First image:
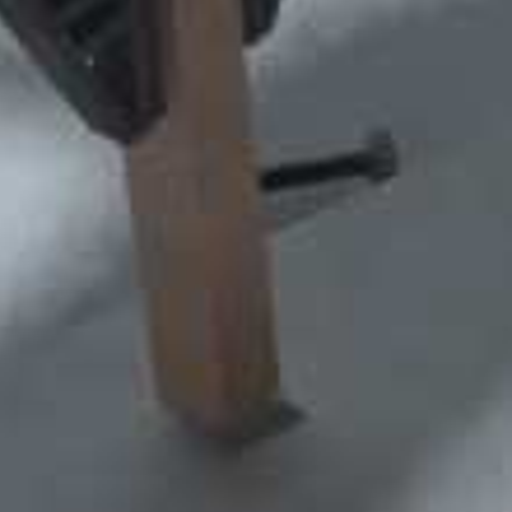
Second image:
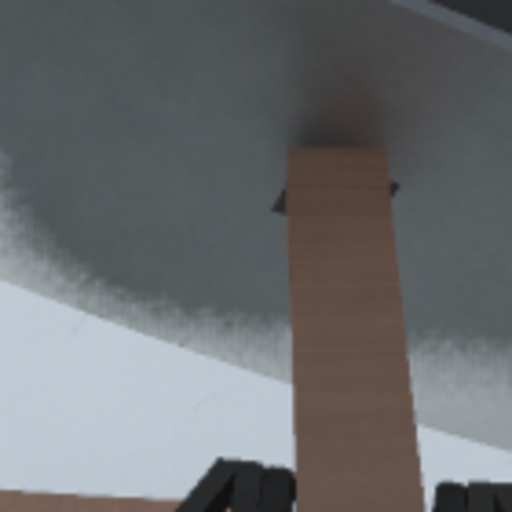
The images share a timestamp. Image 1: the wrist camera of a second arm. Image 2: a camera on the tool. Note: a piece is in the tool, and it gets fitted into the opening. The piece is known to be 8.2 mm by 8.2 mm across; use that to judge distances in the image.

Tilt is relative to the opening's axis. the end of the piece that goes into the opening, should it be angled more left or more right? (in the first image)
right
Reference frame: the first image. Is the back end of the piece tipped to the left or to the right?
right
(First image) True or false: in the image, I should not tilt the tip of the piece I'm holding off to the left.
True
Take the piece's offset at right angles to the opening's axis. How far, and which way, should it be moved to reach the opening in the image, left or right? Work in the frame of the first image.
1.9 mm right
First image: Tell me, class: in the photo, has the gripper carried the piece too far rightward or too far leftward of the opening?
It has carried it too far leftward.
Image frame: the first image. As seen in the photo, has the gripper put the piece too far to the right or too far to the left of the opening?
It has put it too far to the left.
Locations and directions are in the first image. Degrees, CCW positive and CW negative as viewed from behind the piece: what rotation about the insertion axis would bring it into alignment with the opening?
-22°
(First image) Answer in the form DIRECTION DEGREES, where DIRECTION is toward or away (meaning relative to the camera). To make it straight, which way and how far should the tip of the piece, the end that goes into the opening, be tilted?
away 8
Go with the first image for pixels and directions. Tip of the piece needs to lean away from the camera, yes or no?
Yes
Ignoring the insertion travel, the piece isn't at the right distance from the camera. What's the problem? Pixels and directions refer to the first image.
It's too far from the camera.
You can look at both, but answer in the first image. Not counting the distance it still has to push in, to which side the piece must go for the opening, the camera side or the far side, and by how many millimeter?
To the camera side, 2.0 mm.
